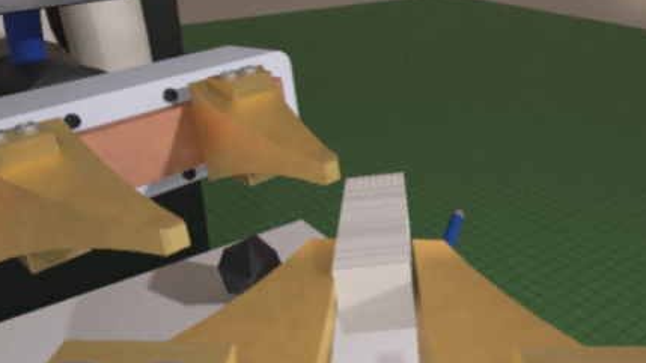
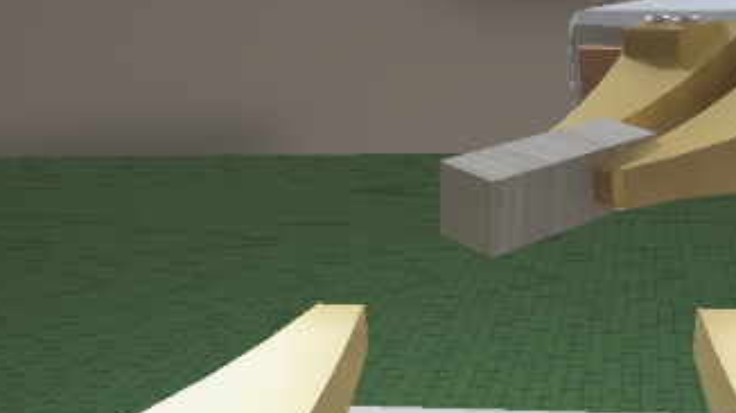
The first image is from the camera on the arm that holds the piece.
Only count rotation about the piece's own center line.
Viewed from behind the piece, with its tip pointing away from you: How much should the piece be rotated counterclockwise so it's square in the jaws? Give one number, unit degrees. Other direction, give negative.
-7

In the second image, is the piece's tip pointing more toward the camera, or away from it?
Toward
